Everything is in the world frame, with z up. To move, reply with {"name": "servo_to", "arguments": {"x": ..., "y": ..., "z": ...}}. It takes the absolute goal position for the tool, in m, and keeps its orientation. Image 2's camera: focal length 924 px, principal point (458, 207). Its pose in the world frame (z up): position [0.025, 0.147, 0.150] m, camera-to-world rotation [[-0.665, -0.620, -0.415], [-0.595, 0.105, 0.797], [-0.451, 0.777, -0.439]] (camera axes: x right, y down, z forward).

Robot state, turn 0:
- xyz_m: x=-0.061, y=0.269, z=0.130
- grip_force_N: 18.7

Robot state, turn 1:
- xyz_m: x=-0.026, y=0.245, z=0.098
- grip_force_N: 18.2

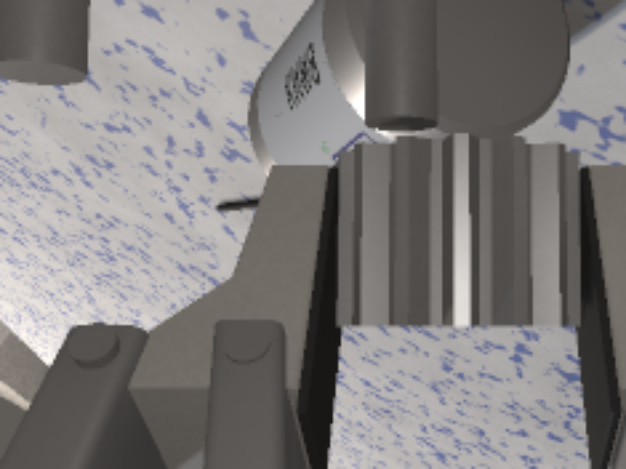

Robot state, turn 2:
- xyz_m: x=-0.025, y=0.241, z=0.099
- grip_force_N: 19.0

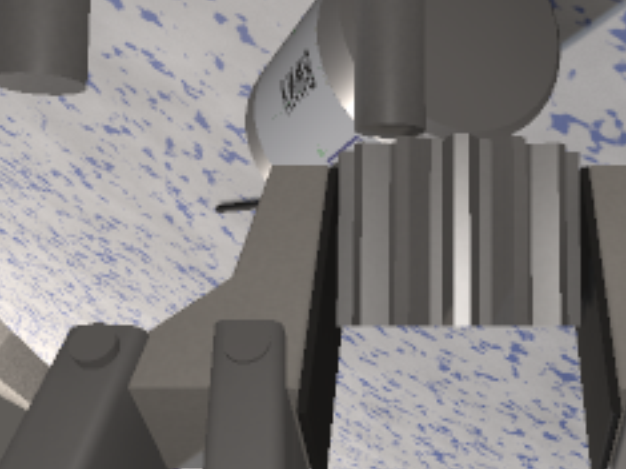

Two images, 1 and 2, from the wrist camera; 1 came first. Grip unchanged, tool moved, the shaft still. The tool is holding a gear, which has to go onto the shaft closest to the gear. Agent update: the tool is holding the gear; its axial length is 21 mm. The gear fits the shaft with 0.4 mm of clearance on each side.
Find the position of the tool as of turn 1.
x=-0.026, y=0.245, z=0.098
